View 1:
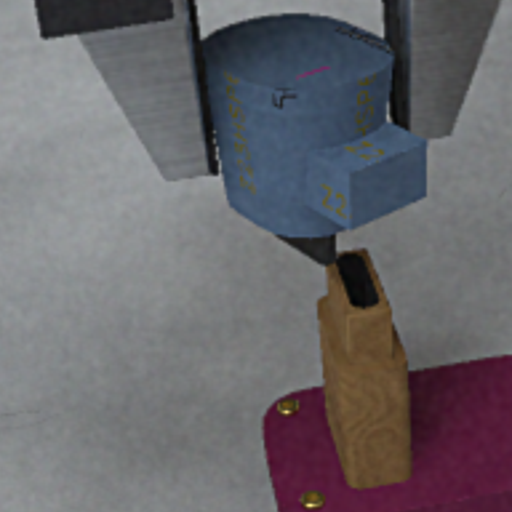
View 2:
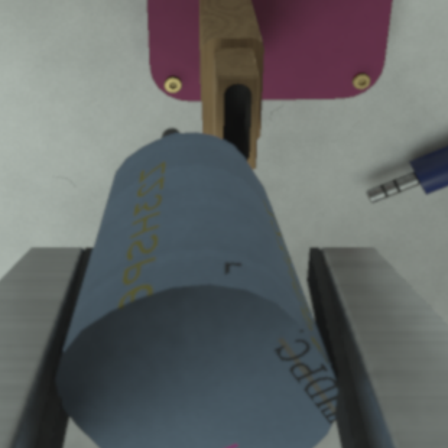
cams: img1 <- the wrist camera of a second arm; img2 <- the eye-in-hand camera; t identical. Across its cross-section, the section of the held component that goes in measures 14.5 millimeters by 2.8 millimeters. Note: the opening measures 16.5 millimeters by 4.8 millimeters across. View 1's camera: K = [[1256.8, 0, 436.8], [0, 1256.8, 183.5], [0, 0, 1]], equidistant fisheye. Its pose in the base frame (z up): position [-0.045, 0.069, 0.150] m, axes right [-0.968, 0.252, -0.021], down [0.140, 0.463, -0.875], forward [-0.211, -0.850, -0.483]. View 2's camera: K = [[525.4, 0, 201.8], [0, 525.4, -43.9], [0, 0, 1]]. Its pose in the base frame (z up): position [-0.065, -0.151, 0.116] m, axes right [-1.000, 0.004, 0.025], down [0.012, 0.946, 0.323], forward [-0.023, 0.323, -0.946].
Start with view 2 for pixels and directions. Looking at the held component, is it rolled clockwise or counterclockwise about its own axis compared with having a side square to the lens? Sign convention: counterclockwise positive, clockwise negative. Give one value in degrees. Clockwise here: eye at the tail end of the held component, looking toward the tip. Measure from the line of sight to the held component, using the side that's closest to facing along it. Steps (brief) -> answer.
Across its tip, its midline runs from (182, 164) to (197, 156)
Square to the camera, that would run from (181, 160) to (198, 159)
So it's rolled about 27° counterclockwise
Final answer: 27
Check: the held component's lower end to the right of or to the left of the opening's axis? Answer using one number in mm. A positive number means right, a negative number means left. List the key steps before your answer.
Tip at (189, 160), opening at (237, 125)
Gap along the axis ≈ 7.7 mm
Pushed straight in, it lands at (189, 128)
Its miss has a component of 47.5 px left
Scale that way ≈ 5.93 px/mm
Offset = 47.5 / 5.93 = 8.0 mm
Final answer: -8.0
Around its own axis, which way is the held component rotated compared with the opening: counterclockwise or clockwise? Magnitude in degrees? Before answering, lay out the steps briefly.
Across its tip, its midline runs from (182, 164) to (197, 156)
Matched to the opening, that would run from (181, 160) to (198, 159)
So it's rolled about 29° counterclockwise
Final answer: 29° counterclockwise
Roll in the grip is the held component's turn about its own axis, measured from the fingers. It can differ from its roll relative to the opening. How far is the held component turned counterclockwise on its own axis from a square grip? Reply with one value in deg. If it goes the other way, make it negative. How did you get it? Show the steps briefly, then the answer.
Across its tip, its midline runs from (182, 164) to (197, 156)
Square in the fingers, that would run from (181, 160) to (198, 160)
So it's rolled about 29° counterclockwise
Final answer: 29
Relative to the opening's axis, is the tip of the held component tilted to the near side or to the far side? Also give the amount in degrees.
0°
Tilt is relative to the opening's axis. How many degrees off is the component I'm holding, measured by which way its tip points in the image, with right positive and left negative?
-2°
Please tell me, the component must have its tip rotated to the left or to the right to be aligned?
To the right.
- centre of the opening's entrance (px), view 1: (356, 280)
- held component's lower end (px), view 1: (303, 247)
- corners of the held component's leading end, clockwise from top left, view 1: (270, 233), (283, 227), (338, 261), (324, 267)
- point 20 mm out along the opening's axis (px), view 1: (349, 168)
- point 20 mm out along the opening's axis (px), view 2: (250, 220)
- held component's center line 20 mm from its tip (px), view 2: (196, 276)
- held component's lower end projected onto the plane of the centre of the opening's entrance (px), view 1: (307, 289)
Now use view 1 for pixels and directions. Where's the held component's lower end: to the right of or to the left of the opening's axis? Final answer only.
left
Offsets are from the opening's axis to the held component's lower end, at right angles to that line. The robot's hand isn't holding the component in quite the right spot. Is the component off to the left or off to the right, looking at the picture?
It's off to the left.
